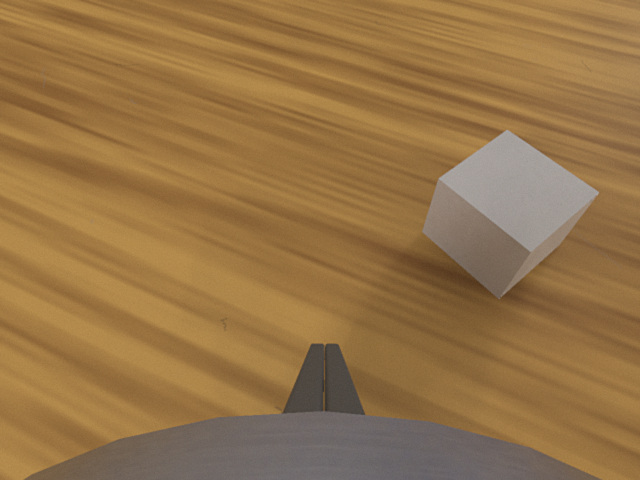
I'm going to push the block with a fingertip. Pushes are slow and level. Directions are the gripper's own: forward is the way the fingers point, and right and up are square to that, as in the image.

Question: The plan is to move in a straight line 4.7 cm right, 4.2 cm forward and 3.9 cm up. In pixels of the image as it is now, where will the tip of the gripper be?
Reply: [474, 187]

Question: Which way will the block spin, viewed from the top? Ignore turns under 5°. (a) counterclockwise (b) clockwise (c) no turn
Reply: b
